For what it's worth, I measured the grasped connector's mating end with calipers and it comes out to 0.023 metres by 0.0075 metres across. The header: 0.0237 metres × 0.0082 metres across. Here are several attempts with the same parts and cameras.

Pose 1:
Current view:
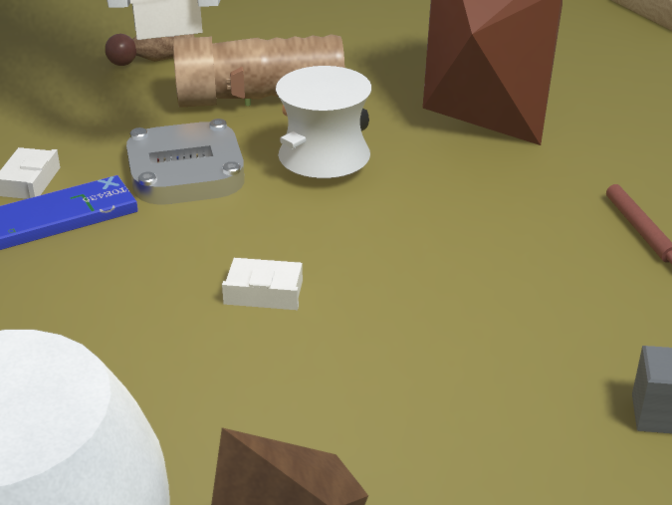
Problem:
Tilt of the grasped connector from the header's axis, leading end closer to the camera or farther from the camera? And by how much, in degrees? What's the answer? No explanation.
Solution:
0.0°
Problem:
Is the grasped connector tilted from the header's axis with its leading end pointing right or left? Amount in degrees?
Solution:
0.2° right
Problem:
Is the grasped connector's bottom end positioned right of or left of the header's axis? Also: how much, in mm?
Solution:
0 mm
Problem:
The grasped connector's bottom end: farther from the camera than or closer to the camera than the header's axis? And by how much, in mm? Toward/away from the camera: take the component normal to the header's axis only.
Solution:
0 mm
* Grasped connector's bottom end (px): [168, 32]
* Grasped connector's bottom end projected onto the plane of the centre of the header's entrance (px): [180, 154]
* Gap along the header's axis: 50 mm

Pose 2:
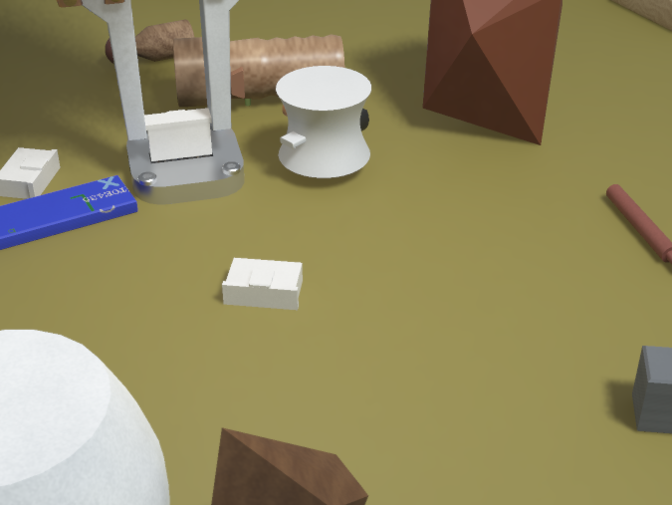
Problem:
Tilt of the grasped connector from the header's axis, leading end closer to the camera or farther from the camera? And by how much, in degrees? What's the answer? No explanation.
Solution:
0.0°
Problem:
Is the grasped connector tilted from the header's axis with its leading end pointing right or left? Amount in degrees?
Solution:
0.0°
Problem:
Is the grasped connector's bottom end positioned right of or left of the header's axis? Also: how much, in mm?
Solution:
0 mm
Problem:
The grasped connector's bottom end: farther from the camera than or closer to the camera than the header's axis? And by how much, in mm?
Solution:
0 mm
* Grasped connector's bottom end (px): [180, 153]
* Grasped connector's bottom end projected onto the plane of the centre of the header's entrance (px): [181, 154]
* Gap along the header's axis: 0 mm
